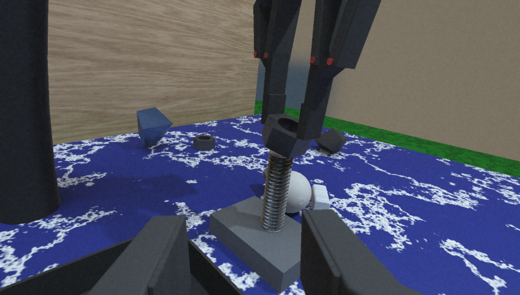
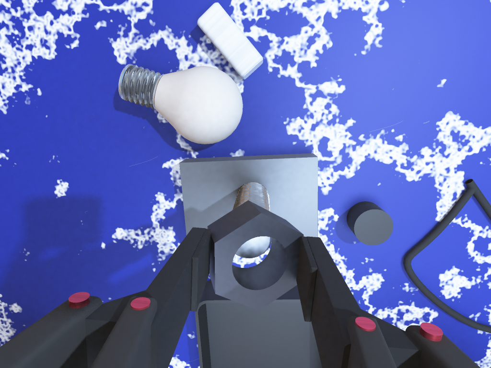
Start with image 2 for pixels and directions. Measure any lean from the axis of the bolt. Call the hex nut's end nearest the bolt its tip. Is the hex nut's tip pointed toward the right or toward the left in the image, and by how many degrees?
Toward the left, 18°
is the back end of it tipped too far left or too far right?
right
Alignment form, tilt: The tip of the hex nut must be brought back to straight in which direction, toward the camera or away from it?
The tip must be brought back 2° toward the camera.
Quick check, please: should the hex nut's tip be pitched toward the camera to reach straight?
Yes
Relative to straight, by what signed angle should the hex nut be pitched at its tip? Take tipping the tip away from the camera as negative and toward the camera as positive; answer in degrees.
+2°
